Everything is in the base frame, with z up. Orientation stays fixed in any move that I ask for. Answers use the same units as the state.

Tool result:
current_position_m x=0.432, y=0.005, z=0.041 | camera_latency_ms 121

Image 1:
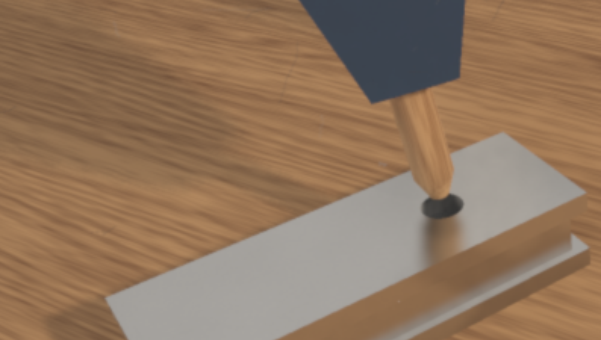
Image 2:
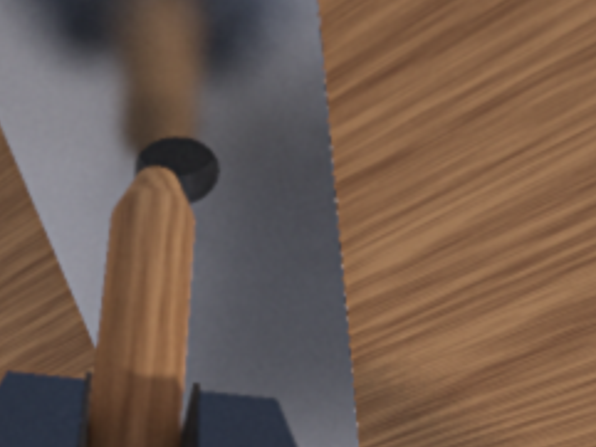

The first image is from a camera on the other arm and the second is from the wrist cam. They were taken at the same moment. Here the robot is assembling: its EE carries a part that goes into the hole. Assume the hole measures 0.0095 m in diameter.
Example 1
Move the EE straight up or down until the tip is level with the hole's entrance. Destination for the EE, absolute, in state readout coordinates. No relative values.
x=0.432, y=0.005, z=0.039

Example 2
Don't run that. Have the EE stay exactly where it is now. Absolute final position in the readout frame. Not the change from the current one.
x=0.432, y=0.005, z=0.041
